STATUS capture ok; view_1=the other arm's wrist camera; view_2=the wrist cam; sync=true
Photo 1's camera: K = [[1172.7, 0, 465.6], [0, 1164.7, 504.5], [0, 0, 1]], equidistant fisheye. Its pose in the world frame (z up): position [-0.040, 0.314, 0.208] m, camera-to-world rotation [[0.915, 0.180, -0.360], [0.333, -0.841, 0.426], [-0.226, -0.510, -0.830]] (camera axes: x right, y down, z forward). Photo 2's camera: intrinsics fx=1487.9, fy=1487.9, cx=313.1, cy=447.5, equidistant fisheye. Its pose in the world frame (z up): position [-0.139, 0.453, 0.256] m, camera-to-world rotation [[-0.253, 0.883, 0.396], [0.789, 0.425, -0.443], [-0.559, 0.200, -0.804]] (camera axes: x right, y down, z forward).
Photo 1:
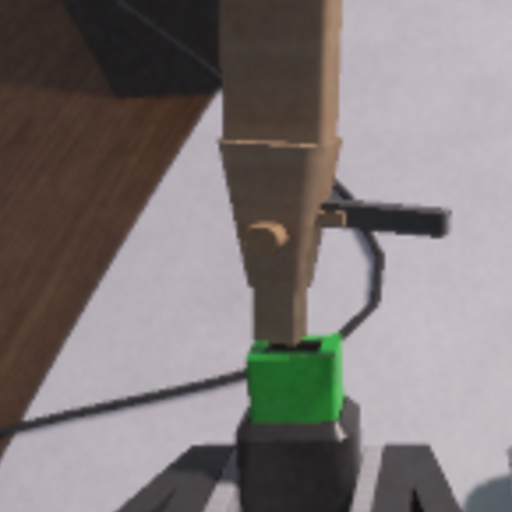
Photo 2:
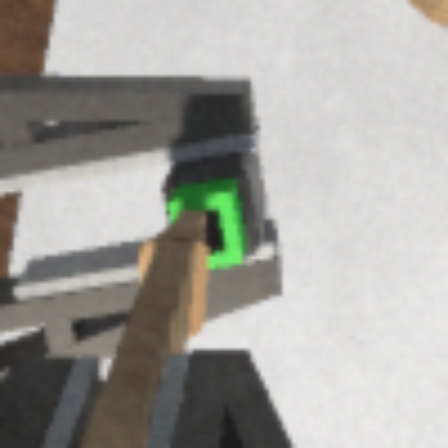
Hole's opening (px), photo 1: (294, 346)
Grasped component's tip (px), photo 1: (280, 338)
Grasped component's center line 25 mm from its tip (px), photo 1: (280, 57)
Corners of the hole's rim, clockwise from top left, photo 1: (271, 340), (322, 339), (317, 352), (265, 352)
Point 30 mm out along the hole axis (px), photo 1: (279, 11)
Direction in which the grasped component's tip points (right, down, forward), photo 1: [-0.05, 0.89, 0.45]
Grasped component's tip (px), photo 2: (191, 228)
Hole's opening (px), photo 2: (205, 232)
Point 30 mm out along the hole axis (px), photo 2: (175, 325)
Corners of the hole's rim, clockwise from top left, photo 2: (185, 214), (217, 209), (225, 251), (193, 256)
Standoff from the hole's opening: 1.2 mm
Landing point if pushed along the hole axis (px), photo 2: (192, 225)
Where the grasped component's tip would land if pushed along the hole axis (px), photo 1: (281, 350)
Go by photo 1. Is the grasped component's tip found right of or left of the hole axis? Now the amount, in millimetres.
Left, 1.2 mm
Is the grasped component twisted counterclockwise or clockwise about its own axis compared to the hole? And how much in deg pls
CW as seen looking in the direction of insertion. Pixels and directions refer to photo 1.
Hard to tell from this view: probably between 30° clockwise and 2° clockwise. A closer look or another angle would help.
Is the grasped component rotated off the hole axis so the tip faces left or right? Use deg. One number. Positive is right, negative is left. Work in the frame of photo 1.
-3
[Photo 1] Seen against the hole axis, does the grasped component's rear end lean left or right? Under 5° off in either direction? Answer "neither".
neither
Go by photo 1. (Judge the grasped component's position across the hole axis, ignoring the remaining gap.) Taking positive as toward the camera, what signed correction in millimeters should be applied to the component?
-1.1 mm
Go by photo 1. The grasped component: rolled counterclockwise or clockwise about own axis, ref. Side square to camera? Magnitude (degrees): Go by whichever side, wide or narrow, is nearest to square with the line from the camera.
Hard to tell from this view: probably between 32° clockwise and 5° counterclockwise. A closer look or another angle would help.
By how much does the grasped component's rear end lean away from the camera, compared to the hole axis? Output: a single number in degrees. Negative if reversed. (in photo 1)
-1
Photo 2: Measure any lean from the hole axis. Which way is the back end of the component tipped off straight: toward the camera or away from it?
The back end is tipped away from the camera.
